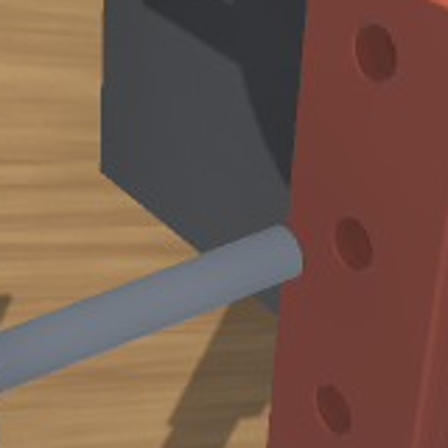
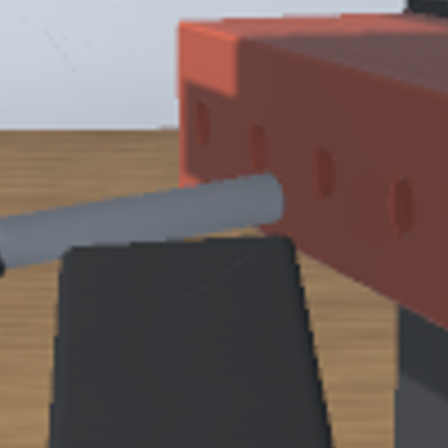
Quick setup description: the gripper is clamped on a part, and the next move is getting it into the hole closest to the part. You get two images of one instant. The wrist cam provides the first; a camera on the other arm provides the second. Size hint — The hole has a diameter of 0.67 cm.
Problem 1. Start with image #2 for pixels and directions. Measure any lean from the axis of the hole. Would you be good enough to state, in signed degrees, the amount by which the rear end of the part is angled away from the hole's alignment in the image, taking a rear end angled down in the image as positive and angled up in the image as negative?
+5°
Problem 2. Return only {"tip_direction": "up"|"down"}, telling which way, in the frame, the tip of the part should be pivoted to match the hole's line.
{"tip_direction": "down"}
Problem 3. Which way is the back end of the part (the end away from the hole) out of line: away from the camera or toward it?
Toward it
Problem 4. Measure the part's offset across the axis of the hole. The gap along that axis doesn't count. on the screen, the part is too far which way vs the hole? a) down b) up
a
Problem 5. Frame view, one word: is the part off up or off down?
down
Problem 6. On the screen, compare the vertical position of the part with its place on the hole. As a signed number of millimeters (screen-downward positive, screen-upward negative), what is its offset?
+2.5 mm
